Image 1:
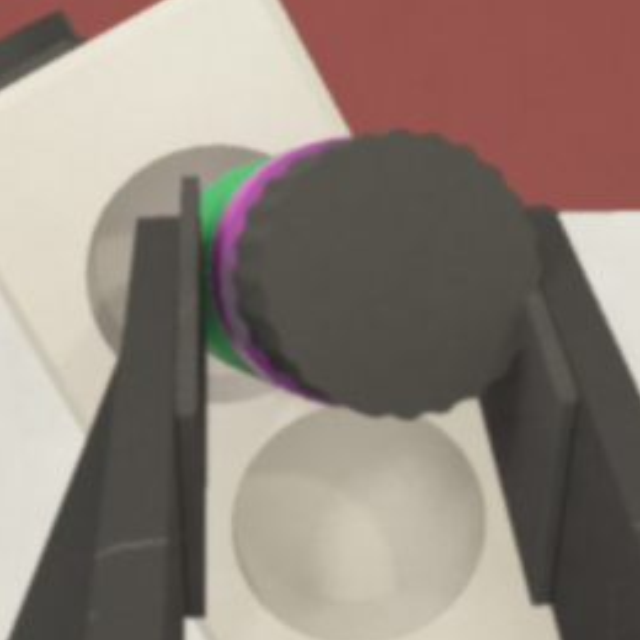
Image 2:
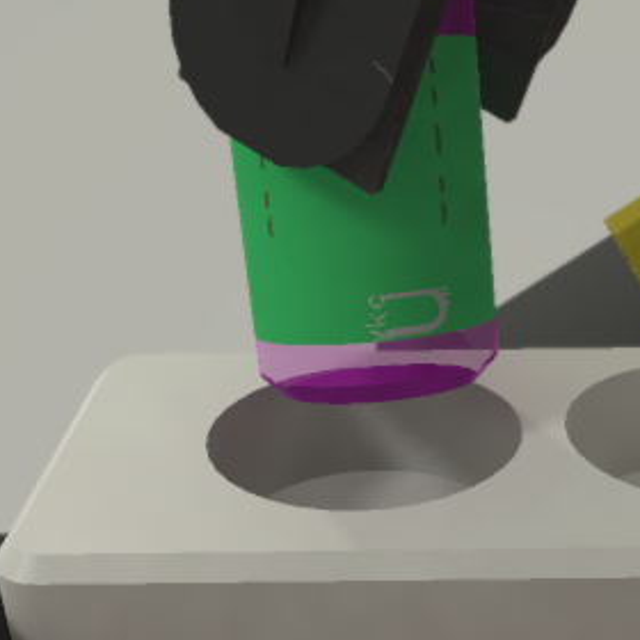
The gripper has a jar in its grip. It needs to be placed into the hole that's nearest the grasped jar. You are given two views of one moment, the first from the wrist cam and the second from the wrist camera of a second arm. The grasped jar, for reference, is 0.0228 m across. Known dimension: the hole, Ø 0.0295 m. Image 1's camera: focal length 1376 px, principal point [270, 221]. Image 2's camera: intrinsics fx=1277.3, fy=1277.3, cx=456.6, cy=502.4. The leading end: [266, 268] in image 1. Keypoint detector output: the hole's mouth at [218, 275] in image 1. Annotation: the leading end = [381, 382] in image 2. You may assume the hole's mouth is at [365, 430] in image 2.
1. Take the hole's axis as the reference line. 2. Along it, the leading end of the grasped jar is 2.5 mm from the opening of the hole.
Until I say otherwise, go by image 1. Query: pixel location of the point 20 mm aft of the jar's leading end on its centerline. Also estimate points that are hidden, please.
[309, 269]

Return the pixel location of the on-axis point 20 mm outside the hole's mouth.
[216, 316]

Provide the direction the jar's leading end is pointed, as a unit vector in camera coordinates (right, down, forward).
[-0.21, 0.02, 0.98]

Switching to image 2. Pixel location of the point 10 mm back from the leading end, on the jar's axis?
[371, 277]

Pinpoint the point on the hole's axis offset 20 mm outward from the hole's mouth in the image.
[353, 222]

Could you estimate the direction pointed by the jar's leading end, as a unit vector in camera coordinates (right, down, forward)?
[0.08, 0.96, 0.28]

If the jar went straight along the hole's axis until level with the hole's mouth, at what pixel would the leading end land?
[382, 405]

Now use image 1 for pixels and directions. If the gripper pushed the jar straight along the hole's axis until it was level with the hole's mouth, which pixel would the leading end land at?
[266, 263]

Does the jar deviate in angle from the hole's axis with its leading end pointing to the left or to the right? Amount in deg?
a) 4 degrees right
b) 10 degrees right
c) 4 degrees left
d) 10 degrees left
d

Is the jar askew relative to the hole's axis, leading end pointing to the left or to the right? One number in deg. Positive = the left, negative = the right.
10

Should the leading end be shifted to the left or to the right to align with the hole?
Left

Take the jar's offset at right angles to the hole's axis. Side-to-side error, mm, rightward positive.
5.3 mm

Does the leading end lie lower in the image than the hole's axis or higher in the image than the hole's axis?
Higher

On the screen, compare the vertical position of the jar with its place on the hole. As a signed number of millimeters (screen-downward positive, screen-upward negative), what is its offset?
-1.3 mm

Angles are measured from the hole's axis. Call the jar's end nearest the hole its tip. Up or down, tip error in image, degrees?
Down 10°

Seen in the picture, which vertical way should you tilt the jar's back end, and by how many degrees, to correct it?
Down, 10°

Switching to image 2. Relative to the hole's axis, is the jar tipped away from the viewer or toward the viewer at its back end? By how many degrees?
14 degrees away

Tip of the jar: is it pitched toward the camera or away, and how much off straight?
Toward, 14°
